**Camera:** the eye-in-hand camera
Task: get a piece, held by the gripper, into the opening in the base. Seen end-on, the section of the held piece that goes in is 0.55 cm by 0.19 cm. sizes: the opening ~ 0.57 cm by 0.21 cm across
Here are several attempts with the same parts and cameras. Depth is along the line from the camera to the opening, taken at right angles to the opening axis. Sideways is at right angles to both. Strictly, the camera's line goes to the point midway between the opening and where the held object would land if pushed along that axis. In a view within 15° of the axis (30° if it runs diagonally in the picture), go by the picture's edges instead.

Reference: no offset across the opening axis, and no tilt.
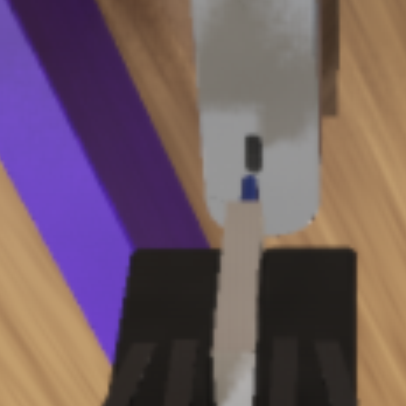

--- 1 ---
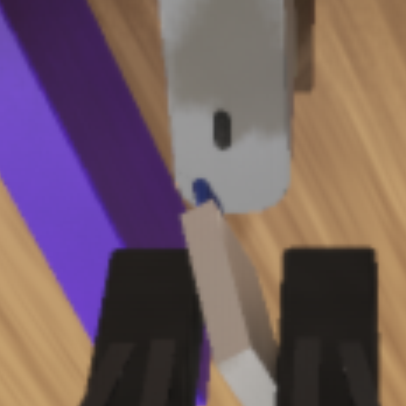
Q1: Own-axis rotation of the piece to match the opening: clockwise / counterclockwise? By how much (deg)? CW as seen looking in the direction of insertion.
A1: 23 degrees clockwise
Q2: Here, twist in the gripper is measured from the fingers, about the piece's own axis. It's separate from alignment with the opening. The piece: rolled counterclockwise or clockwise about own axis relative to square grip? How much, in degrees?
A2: 23 degrees counterclockwise
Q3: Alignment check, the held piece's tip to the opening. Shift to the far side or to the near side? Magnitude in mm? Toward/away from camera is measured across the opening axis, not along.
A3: 3.4 mm to the near side
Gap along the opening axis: 8.7 mm

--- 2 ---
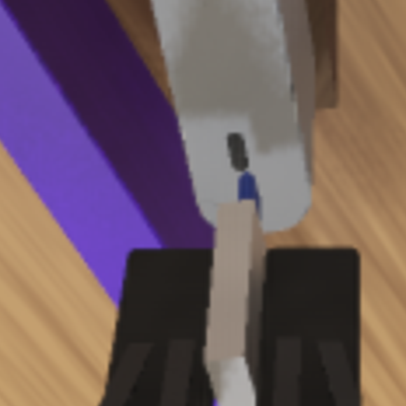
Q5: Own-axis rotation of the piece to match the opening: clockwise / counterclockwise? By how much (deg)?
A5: 3 degrees clockwise
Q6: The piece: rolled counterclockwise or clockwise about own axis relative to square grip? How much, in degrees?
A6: 10 degrees counterclockwise
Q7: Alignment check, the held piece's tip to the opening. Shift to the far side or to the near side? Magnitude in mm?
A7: 0.6 mm to the near side
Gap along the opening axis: 6.8 mm

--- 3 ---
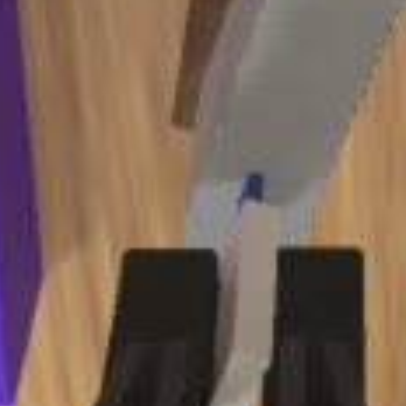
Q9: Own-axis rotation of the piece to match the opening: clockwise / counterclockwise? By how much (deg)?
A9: 0 degrees
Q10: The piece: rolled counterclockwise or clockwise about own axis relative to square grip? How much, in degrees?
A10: 20 degrees clockwise
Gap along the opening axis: 0.2 mm

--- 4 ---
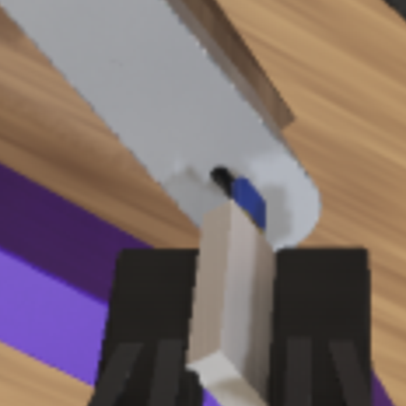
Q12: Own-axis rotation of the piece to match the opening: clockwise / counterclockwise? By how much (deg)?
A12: 1 degree counterclockwise
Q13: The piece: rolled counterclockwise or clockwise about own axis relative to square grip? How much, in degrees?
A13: 31 degrees counterclockwise
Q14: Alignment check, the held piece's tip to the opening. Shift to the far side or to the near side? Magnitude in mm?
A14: 0.9 mm to the near side
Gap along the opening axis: 3.0 mm

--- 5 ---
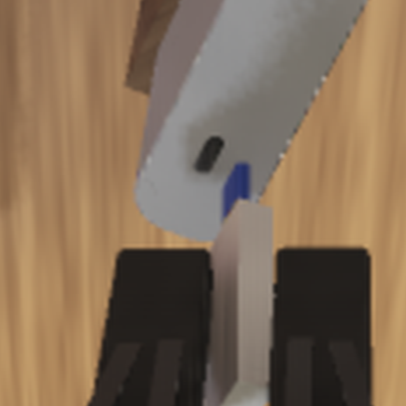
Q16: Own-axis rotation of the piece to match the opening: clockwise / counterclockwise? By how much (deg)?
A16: 0 degrees
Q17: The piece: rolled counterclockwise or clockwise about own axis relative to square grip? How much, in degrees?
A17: 26 degrees clockwise
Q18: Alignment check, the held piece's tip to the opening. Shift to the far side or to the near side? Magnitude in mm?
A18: 1.6 mm to the near side
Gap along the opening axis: 1.7 mm

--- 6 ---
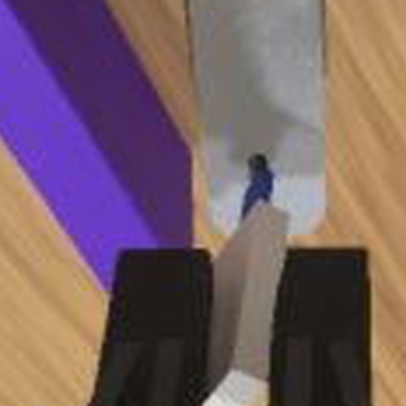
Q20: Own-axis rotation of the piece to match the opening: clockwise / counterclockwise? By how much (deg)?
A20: 30 degrees counterclockwise
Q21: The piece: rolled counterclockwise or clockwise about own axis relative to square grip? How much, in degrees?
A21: 30 degrees clockwise
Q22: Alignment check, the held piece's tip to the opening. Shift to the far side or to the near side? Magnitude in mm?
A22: 0.1 mm to the far side
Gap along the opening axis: 2.1 mm

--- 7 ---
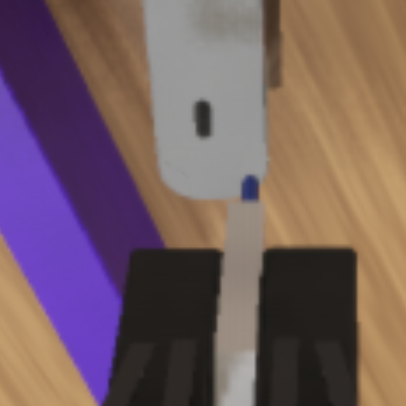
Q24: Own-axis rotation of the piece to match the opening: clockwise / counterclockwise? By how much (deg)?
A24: 2 degrees counterclockwise
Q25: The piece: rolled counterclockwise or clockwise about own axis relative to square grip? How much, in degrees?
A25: 2 degrees clockwise
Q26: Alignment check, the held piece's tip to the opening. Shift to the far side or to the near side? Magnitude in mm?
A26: 1.4 mm to the far side
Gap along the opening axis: 18.1 mm
